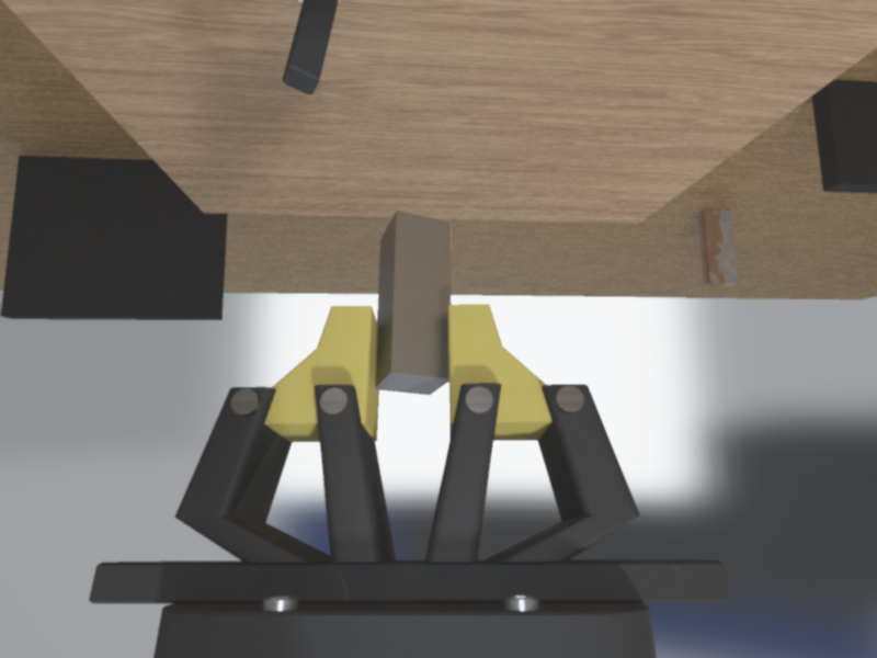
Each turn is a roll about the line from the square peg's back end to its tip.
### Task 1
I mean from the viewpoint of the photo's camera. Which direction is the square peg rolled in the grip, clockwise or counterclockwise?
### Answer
clockwise
